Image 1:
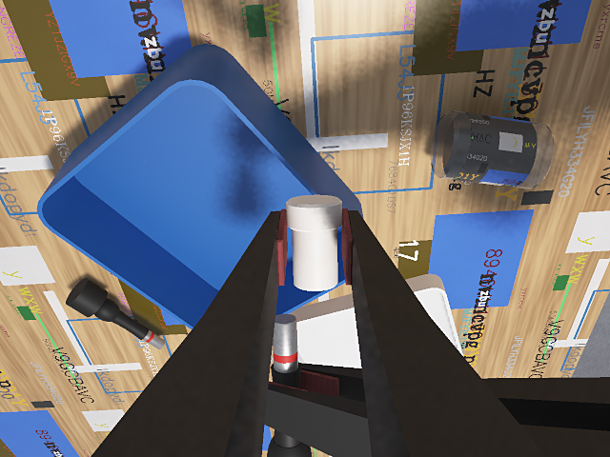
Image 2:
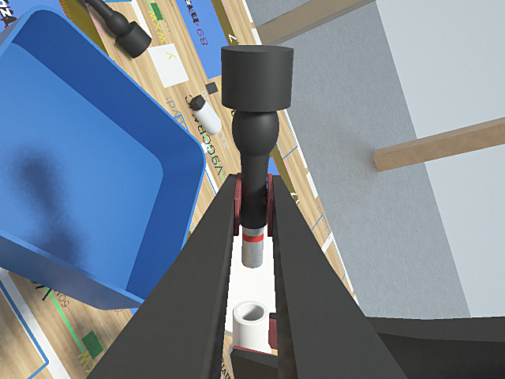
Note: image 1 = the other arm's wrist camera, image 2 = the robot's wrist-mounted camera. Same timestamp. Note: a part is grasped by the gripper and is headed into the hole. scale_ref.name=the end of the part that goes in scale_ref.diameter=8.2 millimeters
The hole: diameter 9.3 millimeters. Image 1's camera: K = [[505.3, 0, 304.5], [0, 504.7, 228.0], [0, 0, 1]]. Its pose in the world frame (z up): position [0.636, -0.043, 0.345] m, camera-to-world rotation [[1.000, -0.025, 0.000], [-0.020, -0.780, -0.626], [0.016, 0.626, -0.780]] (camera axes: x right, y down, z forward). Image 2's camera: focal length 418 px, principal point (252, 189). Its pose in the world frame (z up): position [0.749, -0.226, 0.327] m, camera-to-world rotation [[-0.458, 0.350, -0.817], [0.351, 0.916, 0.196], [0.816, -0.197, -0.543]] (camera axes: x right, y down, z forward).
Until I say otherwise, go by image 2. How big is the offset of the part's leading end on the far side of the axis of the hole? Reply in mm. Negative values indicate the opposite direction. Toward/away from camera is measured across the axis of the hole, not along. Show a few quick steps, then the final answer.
Image 2: tip at (252, 262), hole at (250, 311)
Image 1: tip at (284, 318), hole at (315, 283)
Let g be the gap along the axis, d the offset away from image 2's camera, and s the offset to the right in image 2
s ≈ 0.0 mm
In image 2 it looks 18.0 mm out along the axis: 0.76 g + 0.64 d = 18.0
In image 1 it looks 11.2 mm out along the axis: 0.94 g - 0.15 d + 0.31 s = 11.2
Solving: g = 13.8 mm, d = 11.7 mm
So: 11.7
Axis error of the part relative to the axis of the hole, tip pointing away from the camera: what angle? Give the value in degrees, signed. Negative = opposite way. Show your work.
If it were straight, the part would be seen about 56° from end-on
It's seen about 56° from end-on
Its rear end leans 56 - 56 = 0°
So: 0
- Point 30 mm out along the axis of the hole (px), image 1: (317, 370)
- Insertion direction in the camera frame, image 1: [-0.02, -0.97, -0.24]
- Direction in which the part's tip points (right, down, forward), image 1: [-0.02, -0.97, -0.24]
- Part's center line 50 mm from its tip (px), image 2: (255, 136)
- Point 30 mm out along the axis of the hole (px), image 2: (252, 241)
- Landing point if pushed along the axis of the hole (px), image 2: (251, 291)
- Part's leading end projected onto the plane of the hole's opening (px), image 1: (282, 278)
